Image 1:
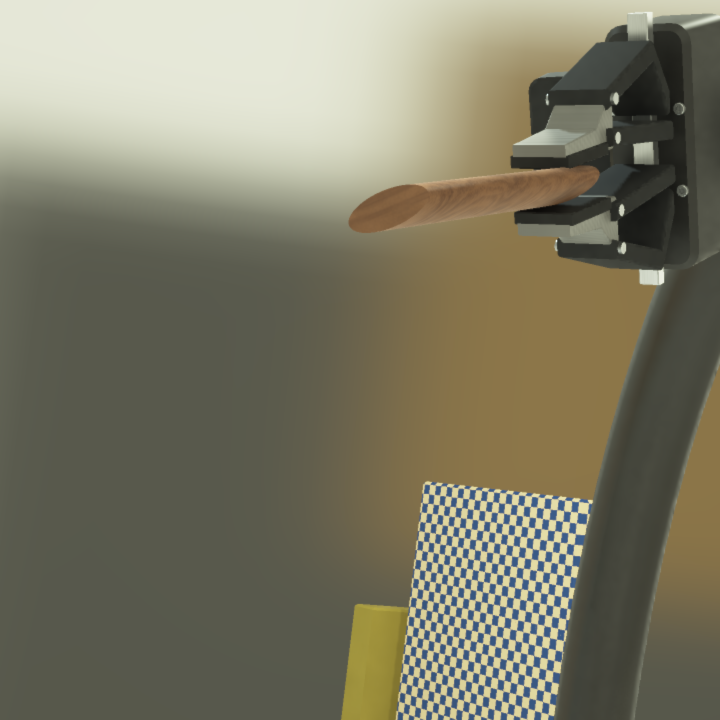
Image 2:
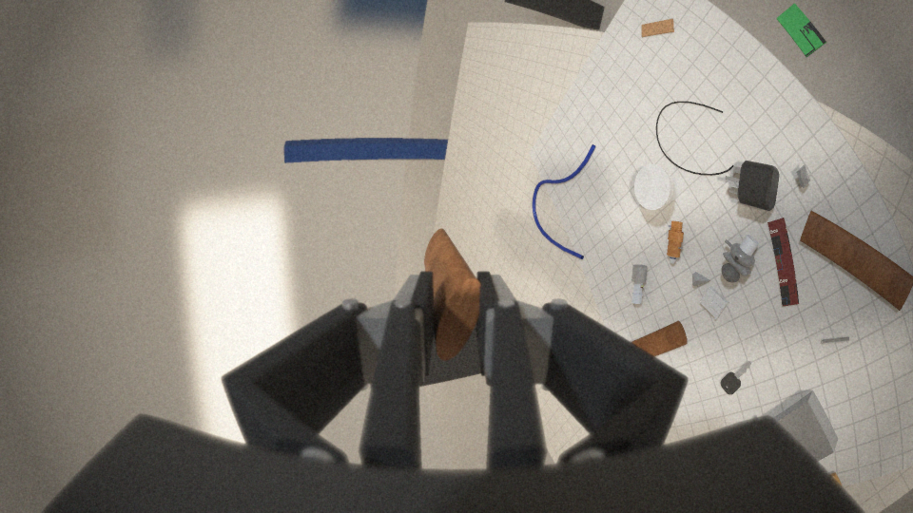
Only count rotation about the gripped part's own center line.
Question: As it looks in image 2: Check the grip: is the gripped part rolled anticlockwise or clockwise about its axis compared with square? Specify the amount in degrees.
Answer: Clockwise, 20°

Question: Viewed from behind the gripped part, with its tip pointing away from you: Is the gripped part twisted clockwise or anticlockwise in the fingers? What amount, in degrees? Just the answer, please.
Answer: Clockwise, 20°

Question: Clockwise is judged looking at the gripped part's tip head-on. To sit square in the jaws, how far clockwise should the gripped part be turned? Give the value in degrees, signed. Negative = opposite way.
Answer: 20
